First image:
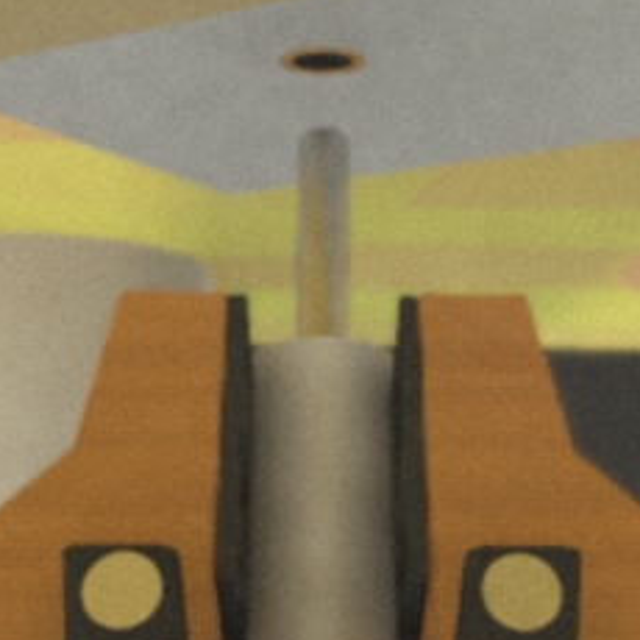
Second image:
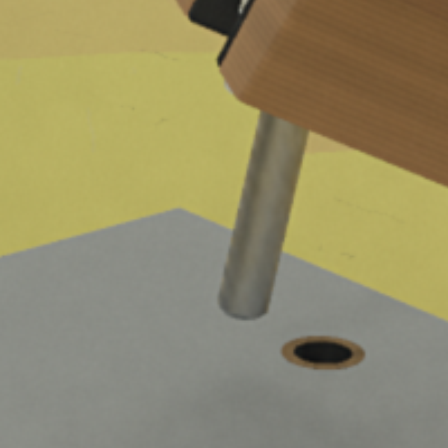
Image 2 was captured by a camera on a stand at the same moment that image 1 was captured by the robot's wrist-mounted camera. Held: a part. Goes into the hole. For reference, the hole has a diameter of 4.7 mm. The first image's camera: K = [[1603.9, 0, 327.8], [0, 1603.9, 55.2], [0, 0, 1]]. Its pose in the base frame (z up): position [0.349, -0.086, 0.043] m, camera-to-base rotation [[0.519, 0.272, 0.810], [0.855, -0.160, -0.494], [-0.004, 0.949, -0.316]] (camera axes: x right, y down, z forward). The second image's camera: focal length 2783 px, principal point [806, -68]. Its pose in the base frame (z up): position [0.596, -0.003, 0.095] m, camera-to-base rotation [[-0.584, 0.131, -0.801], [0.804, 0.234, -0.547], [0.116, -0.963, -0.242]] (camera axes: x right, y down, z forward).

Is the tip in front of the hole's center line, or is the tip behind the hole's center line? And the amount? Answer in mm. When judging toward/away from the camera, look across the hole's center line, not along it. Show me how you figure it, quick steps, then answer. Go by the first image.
The first image: tip at [323, 133], hole at [322, 61]
The second image: tip at [240, 313], hole at [323, 352]
Let g be the gap along the axis, d the offset away from the first image's camera, and s the offset to the right in the first image
s ≈ 0.1 mm
In the first image it looks 5.7 mm out along the axis: 0.95 g + 0.31 d = 5.7
In the second image it looks -6.5 mm across the axis (right is positive): -0.97 d + 0.25 s = -6.5
Solving: g = 3.8 mm, d = 6.7 mm
=> 6.7 mm behind
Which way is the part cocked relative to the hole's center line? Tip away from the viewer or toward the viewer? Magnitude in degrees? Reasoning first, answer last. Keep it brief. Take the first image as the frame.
If it were straight, the part would be seen about 74° from end-on
It's seen about 66° from end-on
Its rear end leans 74 - 66 = 8° toward the viewer, so its tip points away from the viewer
=> 8 degrees away
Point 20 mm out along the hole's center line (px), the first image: [321, 327]
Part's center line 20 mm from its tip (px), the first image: [322, 384]
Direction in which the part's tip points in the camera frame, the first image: [0.00, -0.89, 0.45]
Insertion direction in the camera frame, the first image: [0.00, -0.95, 0.32]
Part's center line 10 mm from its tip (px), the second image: [268, 193]
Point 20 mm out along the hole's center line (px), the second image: [342, 113]
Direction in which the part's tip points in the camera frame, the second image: [-0.25, 0.95, 0.18]
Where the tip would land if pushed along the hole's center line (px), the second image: [237, 357]
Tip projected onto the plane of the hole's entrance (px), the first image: [323, 88]
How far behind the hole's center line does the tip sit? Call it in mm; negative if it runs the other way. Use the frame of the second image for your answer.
-1.7
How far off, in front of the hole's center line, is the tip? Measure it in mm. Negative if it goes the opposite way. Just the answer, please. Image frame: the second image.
1.7
